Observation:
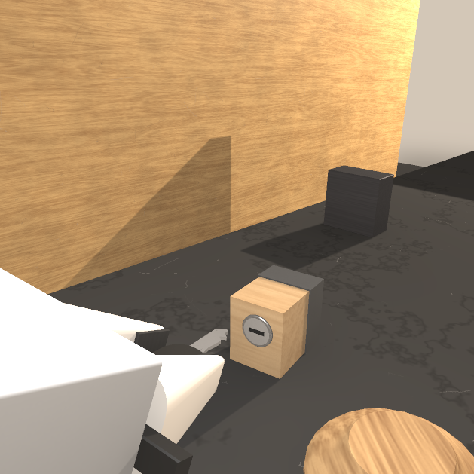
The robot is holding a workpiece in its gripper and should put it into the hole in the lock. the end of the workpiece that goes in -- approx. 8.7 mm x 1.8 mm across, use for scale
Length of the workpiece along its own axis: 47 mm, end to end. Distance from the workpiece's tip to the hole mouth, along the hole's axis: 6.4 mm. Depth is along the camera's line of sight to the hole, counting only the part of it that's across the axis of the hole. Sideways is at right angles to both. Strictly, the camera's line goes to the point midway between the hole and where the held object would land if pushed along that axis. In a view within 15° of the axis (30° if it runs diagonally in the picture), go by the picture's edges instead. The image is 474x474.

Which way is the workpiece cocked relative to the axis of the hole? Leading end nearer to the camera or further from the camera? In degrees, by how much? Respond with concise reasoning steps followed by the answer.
If it were straight, the workpiece would be seen about 46° from end-on
It's seen about 49° from end-on
Its rear end leans 49 - 46 = 3° further from the camera, so its leading end points nearer to the camera
Answer: nearer, 3°
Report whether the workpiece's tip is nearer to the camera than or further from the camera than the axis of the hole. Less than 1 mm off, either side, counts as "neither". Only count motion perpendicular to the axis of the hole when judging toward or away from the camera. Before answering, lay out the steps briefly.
Leading end at (226, 330), hole at (256, 331)
Gap along the axis ≈ 6.4 mm
Pushed straight in, it lands at (233, 325)
Its miss has a component of 13.9 px further from the camera
Scale that way ≈ 1.45 px/mm
Offset = 13.9 / 1.45 = 9.6 mm
Answer: further
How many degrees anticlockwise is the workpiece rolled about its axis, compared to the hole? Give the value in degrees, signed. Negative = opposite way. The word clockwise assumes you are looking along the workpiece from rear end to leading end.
-3
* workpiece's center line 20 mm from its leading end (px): (198, 349)
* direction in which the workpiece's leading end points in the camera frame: [0.56, -0.29, 0.78]
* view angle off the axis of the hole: 44°
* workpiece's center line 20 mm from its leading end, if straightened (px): (200, 350)
